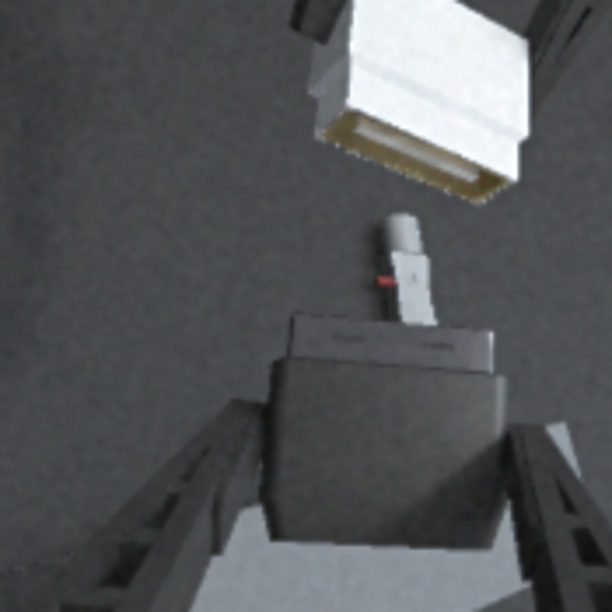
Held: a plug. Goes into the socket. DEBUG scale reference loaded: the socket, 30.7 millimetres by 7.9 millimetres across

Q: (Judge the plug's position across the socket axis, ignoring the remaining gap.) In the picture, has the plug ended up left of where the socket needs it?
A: Yes
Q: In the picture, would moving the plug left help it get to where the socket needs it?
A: No
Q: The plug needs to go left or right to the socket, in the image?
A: Right
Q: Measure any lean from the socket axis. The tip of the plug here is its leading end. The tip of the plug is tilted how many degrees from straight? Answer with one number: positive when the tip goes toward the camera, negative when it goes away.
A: +10°
